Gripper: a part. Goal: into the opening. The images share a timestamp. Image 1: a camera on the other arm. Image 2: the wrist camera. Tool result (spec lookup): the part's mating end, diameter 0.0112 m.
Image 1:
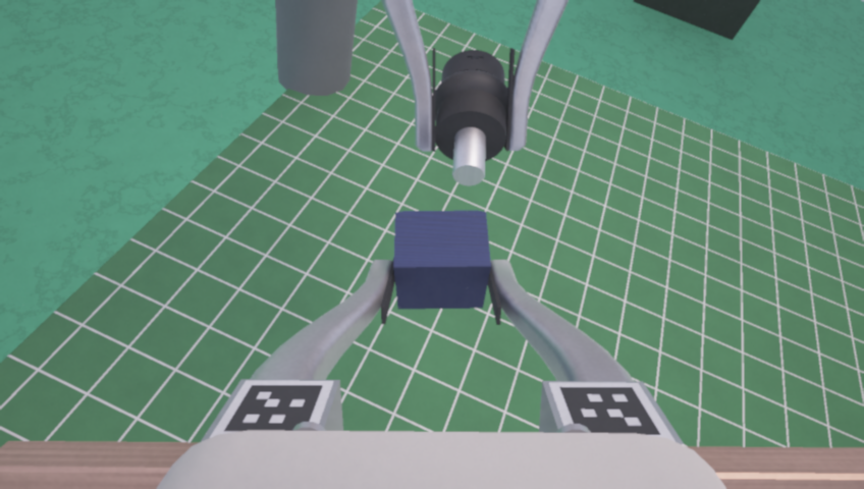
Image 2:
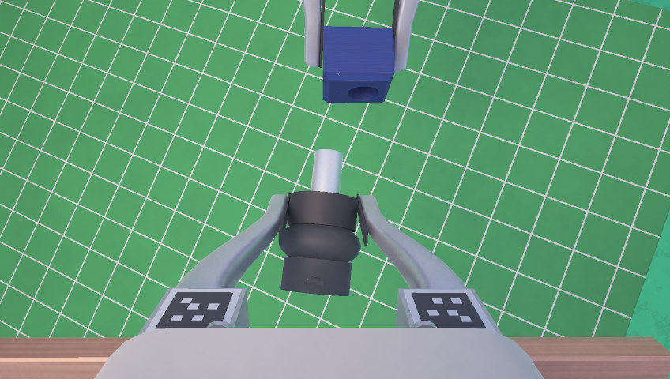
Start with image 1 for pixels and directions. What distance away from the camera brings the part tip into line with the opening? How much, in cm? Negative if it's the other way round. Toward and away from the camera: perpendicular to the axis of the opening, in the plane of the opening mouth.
-0.20
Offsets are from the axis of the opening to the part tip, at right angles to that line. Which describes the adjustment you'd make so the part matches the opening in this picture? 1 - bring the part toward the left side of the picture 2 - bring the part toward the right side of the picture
1
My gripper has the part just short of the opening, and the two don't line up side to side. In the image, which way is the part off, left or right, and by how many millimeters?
Right, 13.7 mm
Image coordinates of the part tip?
[468, 175]
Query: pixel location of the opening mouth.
[429, 232]
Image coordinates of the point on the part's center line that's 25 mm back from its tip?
[470, 125]
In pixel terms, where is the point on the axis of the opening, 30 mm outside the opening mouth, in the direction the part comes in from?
[428, 162]
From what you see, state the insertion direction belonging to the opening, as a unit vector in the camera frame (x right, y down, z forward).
[0.02, 0.83, -0.56]
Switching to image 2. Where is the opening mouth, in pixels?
[363, 93]
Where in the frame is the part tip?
[329, 153]
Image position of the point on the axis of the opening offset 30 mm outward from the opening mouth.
[364, 165]
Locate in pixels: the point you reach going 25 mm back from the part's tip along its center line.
[322, 216]
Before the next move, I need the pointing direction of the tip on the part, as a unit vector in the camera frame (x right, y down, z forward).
[0.09, -0.98, 0.20]
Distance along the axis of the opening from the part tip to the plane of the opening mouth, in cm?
2.48 cm
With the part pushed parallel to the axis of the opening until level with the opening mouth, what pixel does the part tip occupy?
[329, 94]
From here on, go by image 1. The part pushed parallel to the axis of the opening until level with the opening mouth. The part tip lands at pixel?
[472, 234]
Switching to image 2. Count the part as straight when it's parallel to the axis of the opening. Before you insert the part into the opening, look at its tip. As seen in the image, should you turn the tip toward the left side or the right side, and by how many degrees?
The left side, 5 degrees
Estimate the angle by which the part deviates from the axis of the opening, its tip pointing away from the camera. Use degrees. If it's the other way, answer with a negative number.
0
